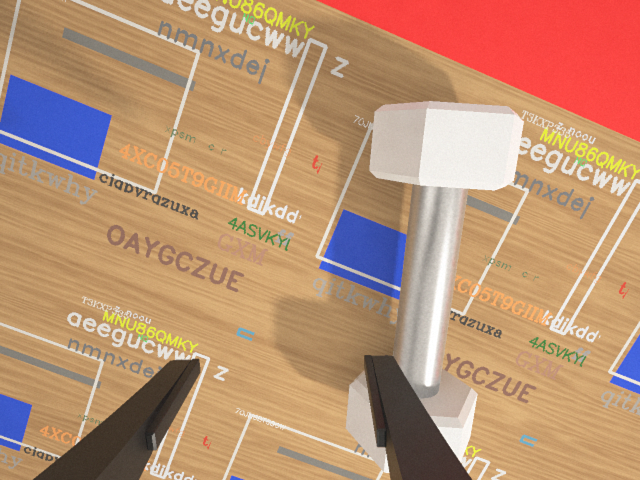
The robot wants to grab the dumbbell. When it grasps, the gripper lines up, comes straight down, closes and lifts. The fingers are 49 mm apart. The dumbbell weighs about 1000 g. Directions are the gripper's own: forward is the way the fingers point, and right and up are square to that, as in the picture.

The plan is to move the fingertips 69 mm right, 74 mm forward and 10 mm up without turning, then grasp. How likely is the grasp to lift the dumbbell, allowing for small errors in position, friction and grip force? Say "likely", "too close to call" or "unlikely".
too close to call

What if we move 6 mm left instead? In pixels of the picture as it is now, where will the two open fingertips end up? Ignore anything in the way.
[181, 365] and [344, 361]

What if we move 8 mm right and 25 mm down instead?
[233, 437] and [390, 434]

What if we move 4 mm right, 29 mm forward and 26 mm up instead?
[229, 254] and [367, 251]

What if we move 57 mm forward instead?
[240, 296] and [352, 294]

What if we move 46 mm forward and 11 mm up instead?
[232, 281] and [354, 278]

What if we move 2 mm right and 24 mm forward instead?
[225, 330] and [363, 327]

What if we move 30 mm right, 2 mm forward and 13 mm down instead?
[303, 399] and [463, 396]
